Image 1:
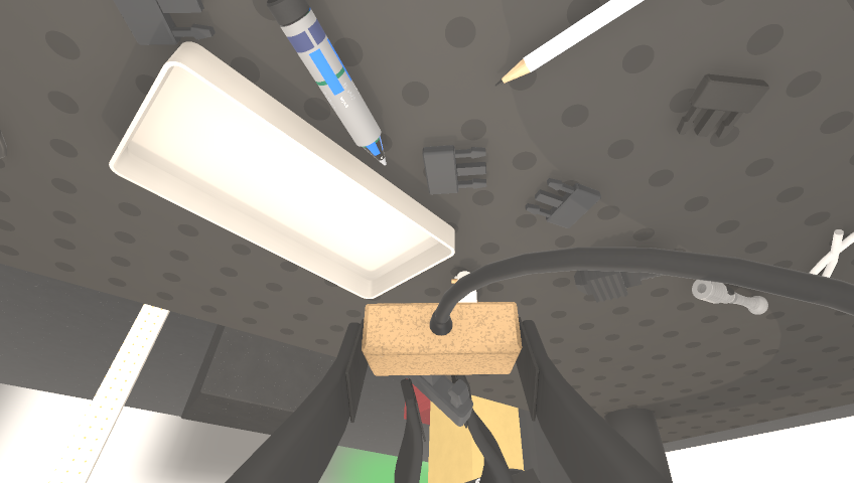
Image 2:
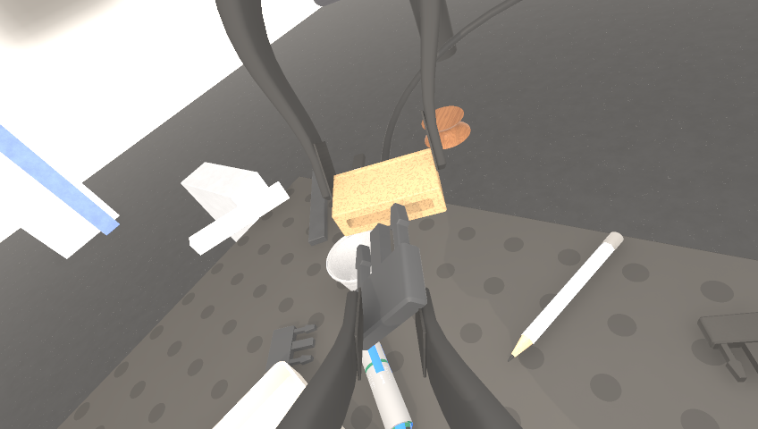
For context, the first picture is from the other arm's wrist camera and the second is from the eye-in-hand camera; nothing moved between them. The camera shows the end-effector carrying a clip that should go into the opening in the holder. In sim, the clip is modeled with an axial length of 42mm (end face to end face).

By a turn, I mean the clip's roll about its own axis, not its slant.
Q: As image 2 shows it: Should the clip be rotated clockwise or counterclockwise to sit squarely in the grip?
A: counterclockwise
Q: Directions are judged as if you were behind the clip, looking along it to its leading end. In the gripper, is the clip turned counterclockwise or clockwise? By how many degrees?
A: 32 degrees clockwise
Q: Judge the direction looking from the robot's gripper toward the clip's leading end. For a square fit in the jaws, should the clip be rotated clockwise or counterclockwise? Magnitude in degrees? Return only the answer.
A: 32 degrees counterclockwise
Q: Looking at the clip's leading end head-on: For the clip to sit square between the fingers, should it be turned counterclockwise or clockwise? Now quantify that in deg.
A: 32 degrees clockwise
